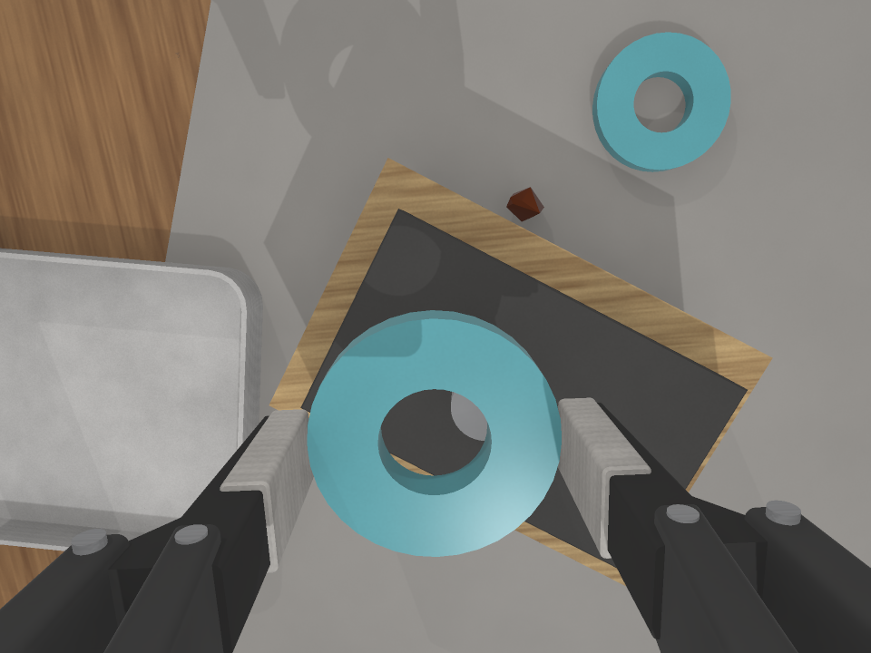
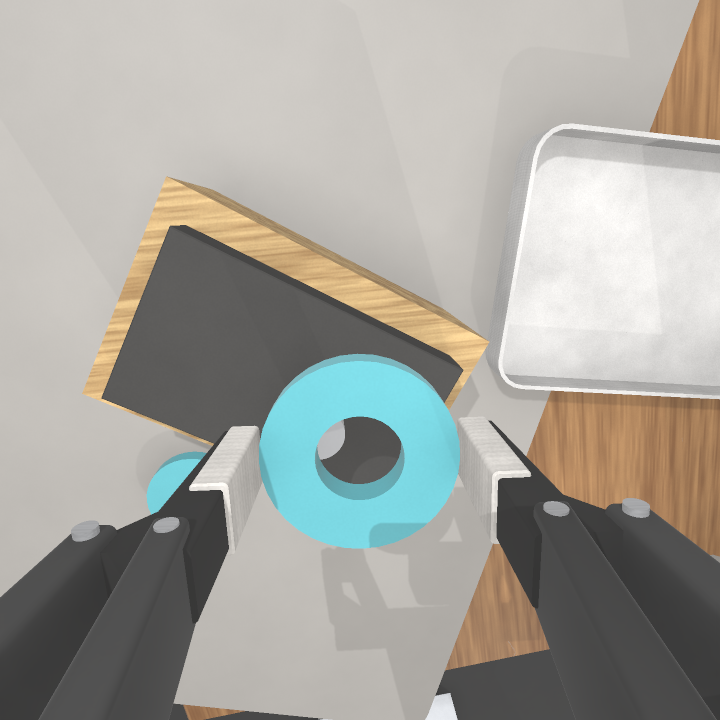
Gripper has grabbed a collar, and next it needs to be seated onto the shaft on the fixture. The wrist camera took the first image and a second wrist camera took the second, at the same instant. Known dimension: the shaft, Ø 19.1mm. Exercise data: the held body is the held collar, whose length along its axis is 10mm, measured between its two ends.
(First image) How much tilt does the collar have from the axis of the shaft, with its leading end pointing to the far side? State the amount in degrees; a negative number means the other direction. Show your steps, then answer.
Leading end at [434, 426]
10 mm back along its center line: [434, 442]
If it were straight, that would be at [432, 440]
The difference has a component of 2.7 px to the far side
At about 4.04 px/mm, that's 2.7 / 4.04 = 0.7 mm
Its rear end leans asin(0.7 / 10) = 4° that way, so its leading end points to the near side
Answer: -4
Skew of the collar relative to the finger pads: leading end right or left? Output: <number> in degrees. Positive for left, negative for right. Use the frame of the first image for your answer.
0
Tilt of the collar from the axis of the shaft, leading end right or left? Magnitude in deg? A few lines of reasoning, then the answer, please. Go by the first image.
Leading end at [434, 426]
10 mm back along its center line: [434, 442]
If it were straight, that would be at [432, 440]
The difference has a component of 2.9 px right
At about 4.21 px/mm, that's 2.9 / 4.21 = 0.7 mm
Its rear end leans asin(0.7 / 10) = 4° that way, so its leading end points left
Answer: 4° left
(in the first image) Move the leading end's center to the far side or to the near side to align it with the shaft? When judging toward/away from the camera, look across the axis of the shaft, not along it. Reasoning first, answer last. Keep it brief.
The first image: leading end at [434, 426], shaft at [485, 407]
The second image: leading end at [359, 445], shaft at [317, 435]
Let g be the gap along the axis, d the offset away from the first image's camera, and s the offset to the right in the first image
s ≈ -13.4 mm
In the first image it looks 3.5 mm out along the axis: 0.28 g + 0.95 d + 0.14 s = 3.5
In the second image it looks 3.5 mm out along the axis: 0.43 g - 0.9 d + 0.01 s = 3.5
Solving: g = 12.6 mm, d = 2.0 mm
Answer: near side
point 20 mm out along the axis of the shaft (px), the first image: [488, 431]
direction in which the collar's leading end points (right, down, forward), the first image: [-0.02, -0.22, 0.98]
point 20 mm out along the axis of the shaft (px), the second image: [317, 463]
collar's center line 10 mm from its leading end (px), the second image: [359, 458]
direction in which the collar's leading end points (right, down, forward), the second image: [-0.02, -0.22, 0.98]
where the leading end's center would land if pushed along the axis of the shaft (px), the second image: [356, 429]
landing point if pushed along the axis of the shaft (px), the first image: [436, 412]
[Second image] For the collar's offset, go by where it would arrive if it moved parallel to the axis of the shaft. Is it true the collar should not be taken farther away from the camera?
No
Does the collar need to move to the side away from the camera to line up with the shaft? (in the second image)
Yes
